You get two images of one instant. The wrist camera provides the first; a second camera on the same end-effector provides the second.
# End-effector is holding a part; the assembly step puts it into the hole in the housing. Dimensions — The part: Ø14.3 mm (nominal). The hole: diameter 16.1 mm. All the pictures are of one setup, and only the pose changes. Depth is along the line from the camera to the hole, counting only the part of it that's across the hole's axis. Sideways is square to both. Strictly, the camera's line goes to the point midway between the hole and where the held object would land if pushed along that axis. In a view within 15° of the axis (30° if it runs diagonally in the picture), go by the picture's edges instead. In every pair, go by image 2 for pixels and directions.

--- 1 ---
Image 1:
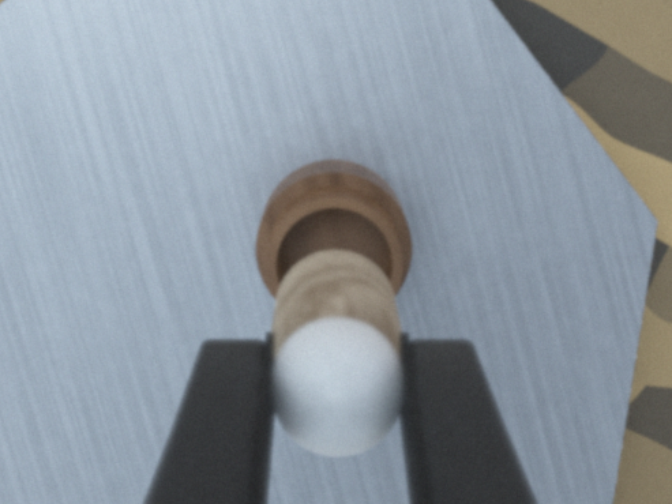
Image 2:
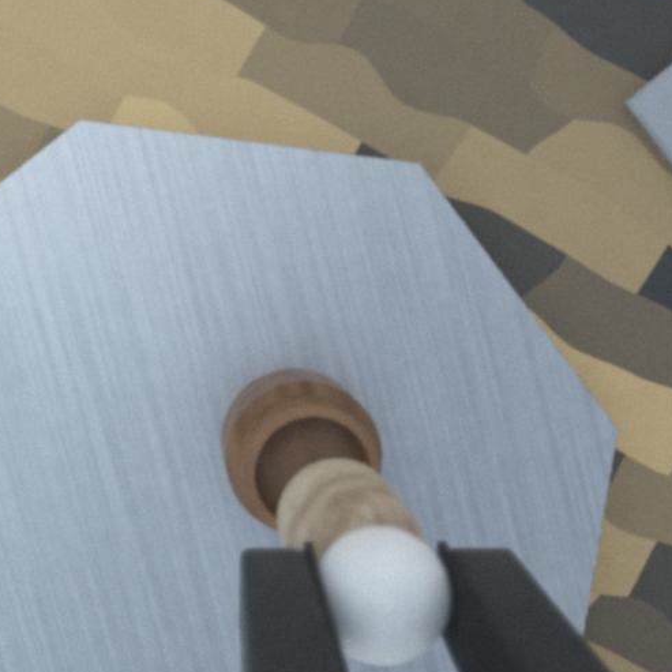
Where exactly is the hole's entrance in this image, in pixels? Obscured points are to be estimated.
[312, 474]
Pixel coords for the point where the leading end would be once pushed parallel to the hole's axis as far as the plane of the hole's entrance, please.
[312, 474]
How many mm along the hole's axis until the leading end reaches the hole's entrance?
20.7 mm

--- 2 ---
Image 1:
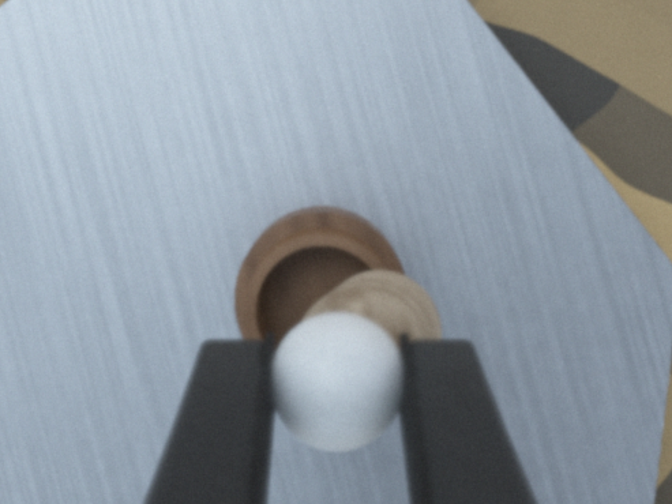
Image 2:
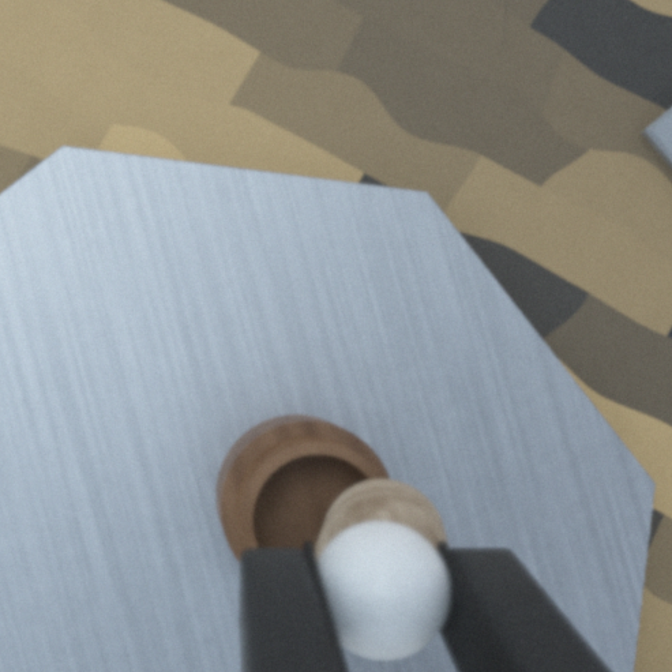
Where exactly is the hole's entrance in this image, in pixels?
[318, 520]
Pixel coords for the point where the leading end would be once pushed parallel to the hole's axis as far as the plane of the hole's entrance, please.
[377, 533]
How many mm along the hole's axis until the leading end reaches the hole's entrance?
3.5 mm

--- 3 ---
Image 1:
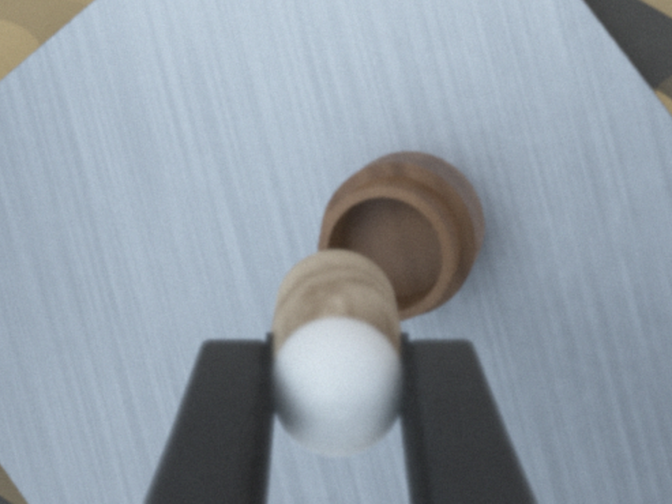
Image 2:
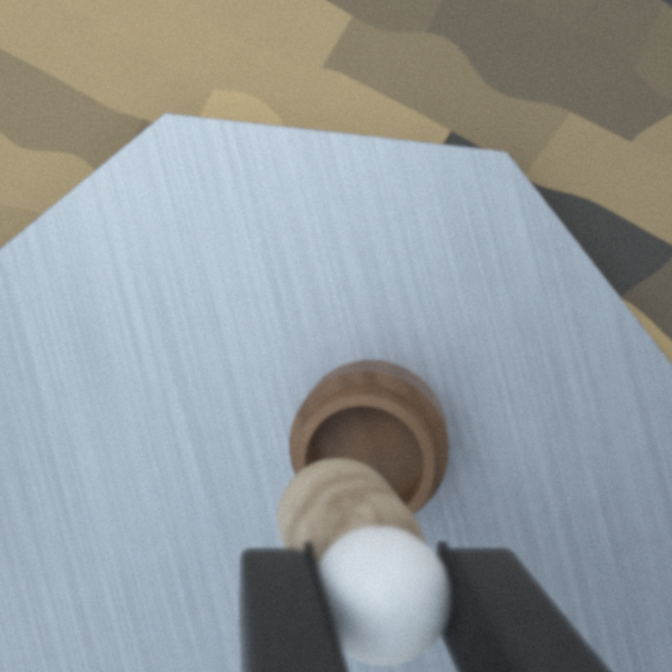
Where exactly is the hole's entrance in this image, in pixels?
[363, 463]
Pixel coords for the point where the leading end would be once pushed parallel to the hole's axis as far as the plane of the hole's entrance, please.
[349, 475]
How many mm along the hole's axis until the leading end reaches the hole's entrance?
21.0 mm

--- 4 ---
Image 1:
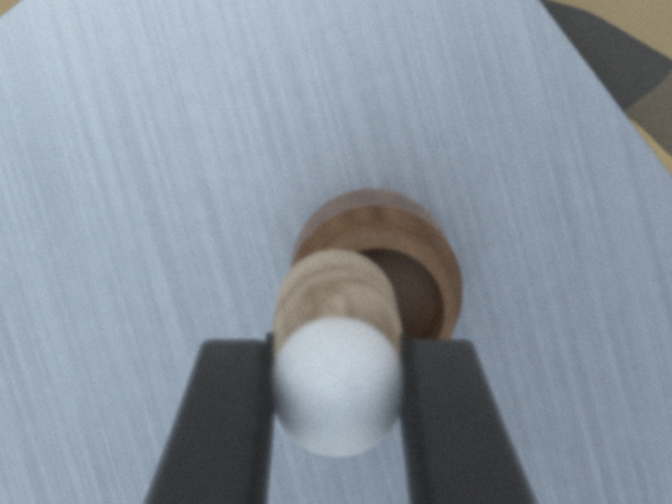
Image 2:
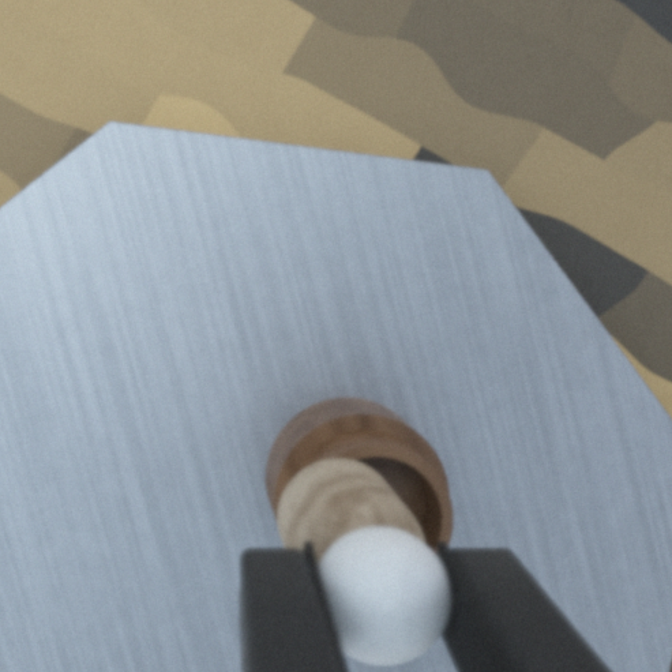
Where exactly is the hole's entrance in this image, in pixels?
[376, 521]
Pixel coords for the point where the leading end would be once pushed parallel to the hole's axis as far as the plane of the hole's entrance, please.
[332, 509]
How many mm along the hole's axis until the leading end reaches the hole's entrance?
2.9 mm
